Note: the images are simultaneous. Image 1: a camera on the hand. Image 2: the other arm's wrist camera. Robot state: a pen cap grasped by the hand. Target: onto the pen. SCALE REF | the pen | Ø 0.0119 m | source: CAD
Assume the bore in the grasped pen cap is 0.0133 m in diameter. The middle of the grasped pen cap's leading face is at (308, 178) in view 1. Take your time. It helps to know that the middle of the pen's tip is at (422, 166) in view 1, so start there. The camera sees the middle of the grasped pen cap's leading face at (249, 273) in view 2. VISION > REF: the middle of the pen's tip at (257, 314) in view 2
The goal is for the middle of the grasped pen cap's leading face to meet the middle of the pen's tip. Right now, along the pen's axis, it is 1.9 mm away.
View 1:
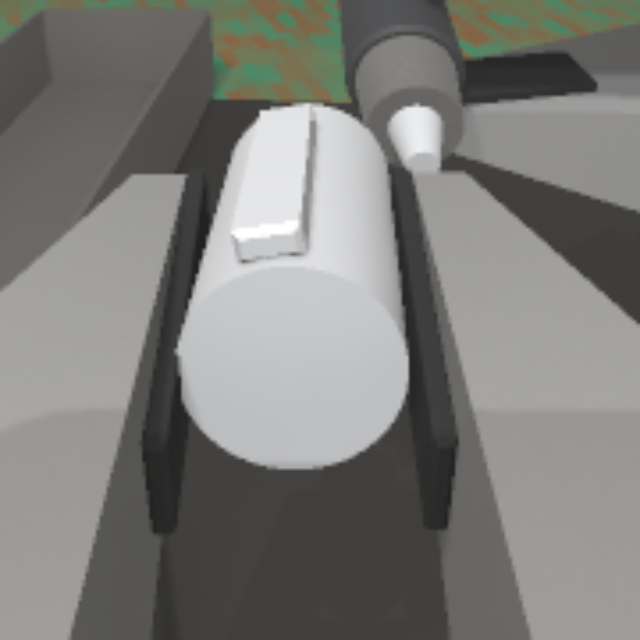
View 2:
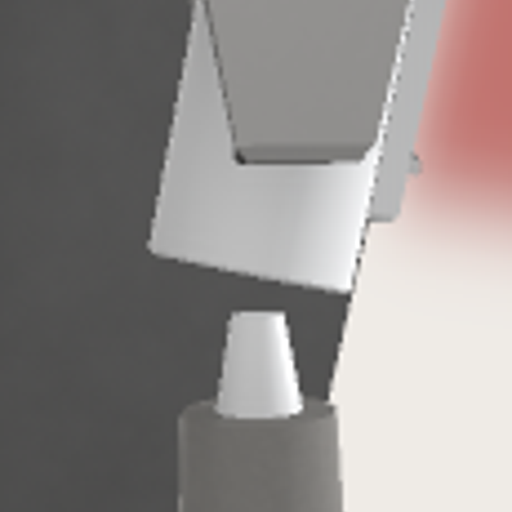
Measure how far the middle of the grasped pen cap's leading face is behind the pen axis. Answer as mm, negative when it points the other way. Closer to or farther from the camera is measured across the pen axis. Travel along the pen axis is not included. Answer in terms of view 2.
11.7
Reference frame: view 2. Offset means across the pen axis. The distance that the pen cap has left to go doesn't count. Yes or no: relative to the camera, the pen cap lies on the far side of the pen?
Yes
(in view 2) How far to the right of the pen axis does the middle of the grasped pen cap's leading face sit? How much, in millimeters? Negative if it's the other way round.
-0.5
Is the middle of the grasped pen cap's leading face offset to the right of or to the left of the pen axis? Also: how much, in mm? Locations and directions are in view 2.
0.5 mm left
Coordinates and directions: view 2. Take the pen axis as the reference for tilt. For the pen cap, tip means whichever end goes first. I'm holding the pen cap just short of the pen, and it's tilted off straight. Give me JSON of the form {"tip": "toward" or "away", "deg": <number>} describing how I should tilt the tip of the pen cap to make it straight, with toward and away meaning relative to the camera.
{"tip": "away", "deg": 4}
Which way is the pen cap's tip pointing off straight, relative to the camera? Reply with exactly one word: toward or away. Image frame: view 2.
toward
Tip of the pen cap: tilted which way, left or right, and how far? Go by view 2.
13° to the left
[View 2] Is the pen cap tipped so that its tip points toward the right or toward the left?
Its tip points toward the left.
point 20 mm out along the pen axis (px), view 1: (452, 316)
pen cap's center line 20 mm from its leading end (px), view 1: (299, 288)
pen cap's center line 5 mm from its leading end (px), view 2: (262, 209)
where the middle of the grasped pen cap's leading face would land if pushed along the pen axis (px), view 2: (250, 297)
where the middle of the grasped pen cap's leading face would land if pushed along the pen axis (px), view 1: (308, 166)
